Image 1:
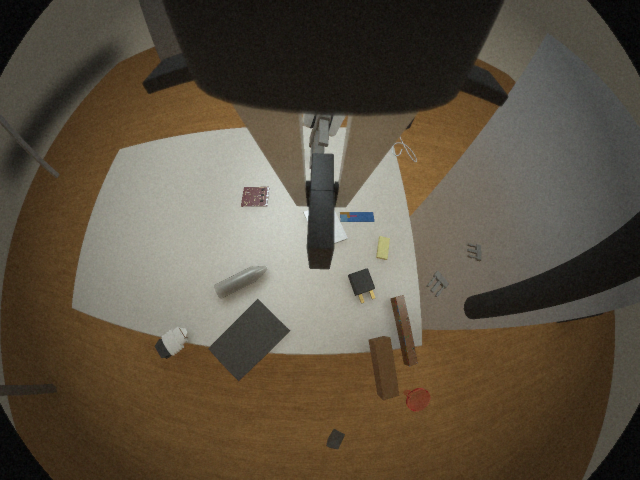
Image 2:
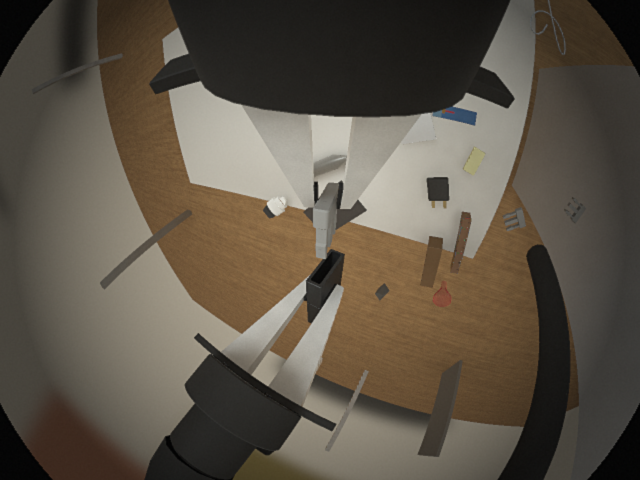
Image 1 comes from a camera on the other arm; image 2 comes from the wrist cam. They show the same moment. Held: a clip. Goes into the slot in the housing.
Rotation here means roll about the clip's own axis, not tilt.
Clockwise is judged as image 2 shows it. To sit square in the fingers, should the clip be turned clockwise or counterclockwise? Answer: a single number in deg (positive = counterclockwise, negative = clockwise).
13

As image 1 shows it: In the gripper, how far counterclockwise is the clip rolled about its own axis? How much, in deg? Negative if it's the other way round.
13
